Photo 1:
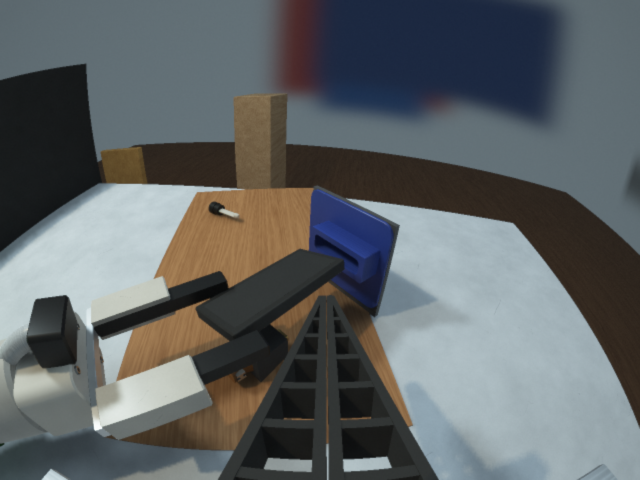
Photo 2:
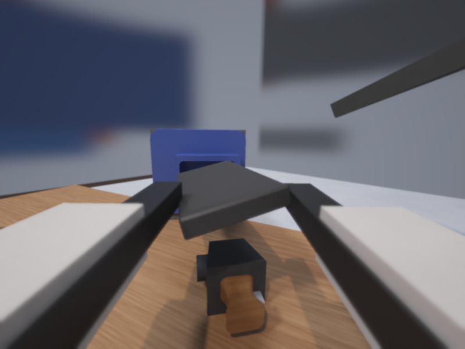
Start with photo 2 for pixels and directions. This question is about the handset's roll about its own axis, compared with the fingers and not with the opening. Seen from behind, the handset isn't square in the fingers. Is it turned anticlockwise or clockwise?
anticlockwise
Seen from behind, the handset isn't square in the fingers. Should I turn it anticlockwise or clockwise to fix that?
clockwise
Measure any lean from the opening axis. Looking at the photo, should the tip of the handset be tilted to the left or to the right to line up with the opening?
To the right.
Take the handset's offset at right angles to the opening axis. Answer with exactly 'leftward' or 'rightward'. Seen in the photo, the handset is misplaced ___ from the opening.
leftward
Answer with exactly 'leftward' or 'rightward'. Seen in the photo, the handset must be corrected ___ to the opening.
rightward
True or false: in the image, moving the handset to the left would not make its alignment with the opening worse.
False
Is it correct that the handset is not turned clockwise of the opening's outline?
Yes
